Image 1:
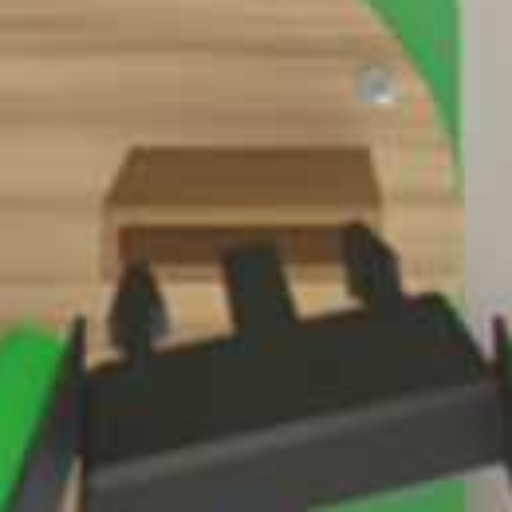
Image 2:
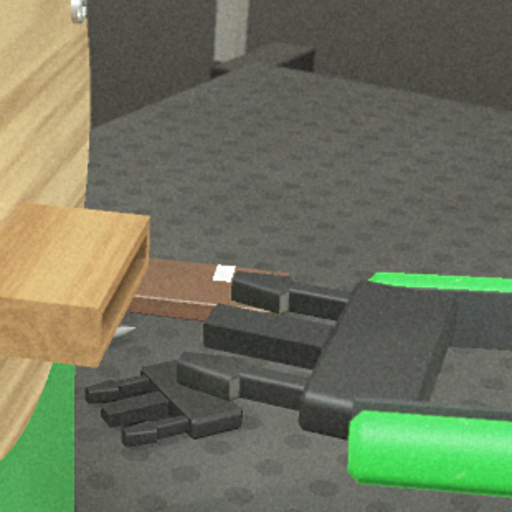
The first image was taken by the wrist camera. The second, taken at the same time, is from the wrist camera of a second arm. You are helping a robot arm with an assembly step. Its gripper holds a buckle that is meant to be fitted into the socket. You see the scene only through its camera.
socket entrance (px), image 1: (242, 244)
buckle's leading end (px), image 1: (247, 261)
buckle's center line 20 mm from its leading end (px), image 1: (270, 343)
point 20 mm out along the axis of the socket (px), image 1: (234, 314)
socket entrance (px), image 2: (125, 286)
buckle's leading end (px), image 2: (209, 324)
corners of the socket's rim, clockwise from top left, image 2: (147, 233), (146, 261), (101, 347), (101, 315)
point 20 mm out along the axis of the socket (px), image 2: (231, 299)
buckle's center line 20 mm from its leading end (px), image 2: (314, 346)
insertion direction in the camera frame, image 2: [-0.97, -0.13, 0.19]
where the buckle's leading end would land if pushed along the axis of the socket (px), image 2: (123, 313)
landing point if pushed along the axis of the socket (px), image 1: (252, 210)

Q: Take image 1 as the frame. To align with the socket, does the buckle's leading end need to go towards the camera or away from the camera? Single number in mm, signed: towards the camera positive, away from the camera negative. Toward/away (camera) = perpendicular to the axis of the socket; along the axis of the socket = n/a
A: -5

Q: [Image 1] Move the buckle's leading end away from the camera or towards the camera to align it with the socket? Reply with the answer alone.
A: away

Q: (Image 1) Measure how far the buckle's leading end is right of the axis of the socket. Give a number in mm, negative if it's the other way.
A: 1

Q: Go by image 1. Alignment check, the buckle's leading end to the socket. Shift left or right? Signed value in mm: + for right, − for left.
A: -1

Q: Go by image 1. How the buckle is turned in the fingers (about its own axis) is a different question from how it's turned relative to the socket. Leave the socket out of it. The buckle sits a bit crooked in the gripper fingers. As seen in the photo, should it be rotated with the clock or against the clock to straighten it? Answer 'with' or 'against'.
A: with

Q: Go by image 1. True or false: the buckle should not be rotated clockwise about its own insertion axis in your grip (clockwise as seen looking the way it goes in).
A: False

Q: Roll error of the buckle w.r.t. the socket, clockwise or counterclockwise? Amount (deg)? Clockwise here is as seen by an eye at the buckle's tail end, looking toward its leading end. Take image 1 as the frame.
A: 6° counterclockwise
